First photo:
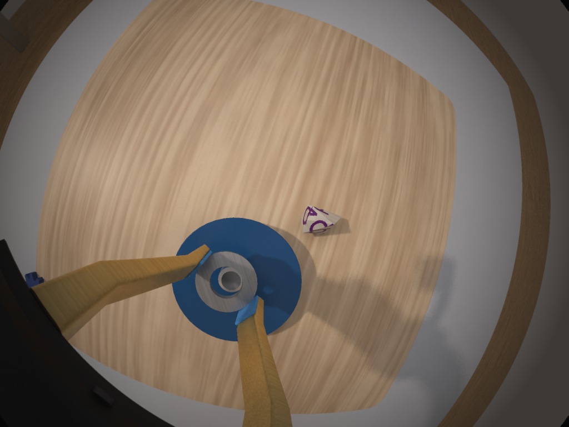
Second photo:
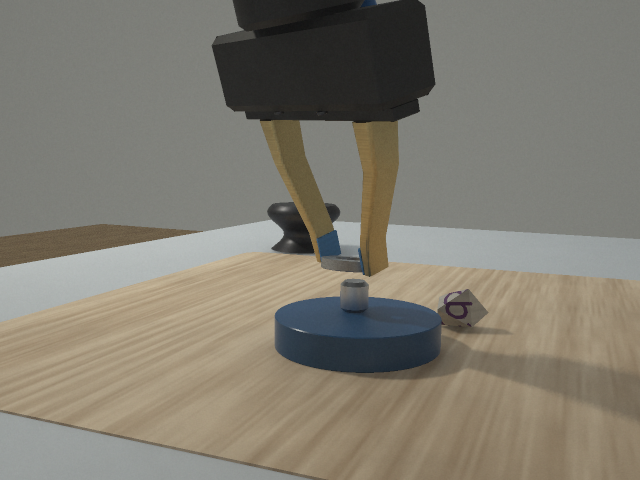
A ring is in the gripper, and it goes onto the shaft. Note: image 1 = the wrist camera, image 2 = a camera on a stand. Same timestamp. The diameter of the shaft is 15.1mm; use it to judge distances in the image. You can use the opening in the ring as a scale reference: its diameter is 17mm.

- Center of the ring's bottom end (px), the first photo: [226, 280]
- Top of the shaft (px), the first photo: [231, 280]
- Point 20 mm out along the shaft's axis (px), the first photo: [228, 292]
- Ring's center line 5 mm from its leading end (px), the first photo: [226, 282]
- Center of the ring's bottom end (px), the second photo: [351, 268]
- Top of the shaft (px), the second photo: [354, 280]
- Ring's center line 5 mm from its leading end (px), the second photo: [351, 259]
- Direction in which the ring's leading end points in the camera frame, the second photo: [-0.06, 1.00, 0.06]
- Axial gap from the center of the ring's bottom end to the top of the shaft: 6.0 mm
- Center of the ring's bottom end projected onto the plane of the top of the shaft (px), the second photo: [350, 279]
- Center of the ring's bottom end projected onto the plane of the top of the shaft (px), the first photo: [227, 277]

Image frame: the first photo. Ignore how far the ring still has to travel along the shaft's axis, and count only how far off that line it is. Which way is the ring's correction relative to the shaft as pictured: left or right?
Right

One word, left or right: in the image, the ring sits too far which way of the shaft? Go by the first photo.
left

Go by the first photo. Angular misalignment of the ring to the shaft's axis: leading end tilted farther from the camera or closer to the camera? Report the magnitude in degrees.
Farther, 5 deg

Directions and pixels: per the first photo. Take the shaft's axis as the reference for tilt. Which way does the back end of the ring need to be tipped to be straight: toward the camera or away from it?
The back end needs to be tipped away from the camera.

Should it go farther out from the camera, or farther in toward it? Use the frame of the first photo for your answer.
Farther out from the camera, 1.3 mm.

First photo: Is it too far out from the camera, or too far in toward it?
Too far in toward the camera, 1.3 mm.

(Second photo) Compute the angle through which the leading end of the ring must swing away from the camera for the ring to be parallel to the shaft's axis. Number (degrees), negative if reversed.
+4
